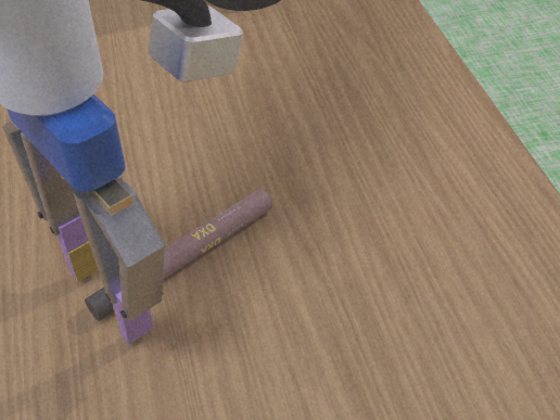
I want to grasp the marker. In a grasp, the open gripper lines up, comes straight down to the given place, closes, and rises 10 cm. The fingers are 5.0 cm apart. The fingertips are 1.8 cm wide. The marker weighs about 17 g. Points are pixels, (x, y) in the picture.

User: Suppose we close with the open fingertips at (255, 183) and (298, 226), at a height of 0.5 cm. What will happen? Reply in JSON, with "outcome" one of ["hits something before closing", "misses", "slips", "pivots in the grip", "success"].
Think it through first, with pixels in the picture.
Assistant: Way in: clear.
The fingers overlap it by 1.1 cm from their tips.
Width at the pads: 1.5 cm
Once gripped, the pads press on it head-on.
Weight: about 17 g
Center of mass: (183, 251), 7.0 cm horizontally from the middle of where it's gripped
The pads can hold that.
Answer: {"outcome": "success"}
